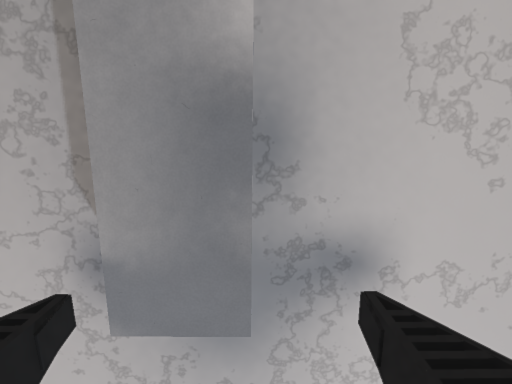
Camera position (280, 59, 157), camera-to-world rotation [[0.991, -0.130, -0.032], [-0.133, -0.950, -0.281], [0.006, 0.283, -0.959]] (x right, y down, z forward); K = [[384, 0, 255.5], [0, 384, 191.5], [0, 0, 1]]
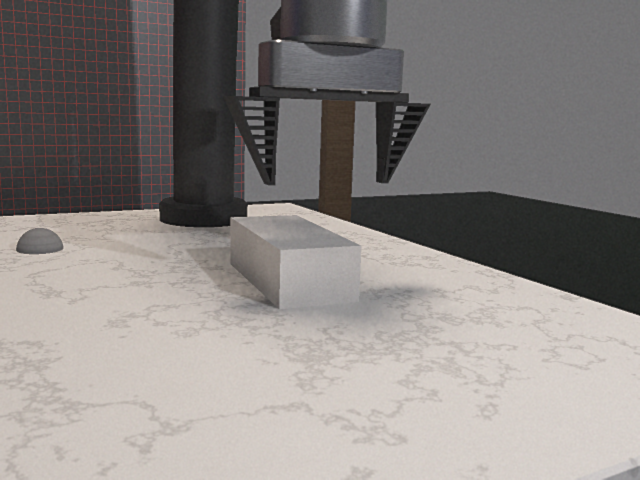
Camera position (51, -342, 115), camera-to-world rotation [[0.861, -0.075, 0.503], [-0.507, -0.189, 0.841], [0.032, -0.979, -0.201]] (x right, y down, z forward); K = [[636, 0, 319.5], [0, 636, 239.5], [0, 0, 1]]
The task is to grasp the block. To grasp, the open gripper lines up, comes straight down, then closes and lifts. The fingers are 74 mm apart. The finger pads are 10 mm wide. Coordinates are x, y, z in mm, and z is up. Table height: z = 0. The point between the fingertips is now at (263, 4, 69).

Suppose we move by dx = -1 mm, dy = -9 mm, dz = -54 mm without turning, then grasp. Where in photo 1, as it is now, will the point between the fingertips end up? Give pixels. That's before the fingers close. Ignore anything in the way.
(230, 251)

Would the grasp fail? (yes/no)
yes
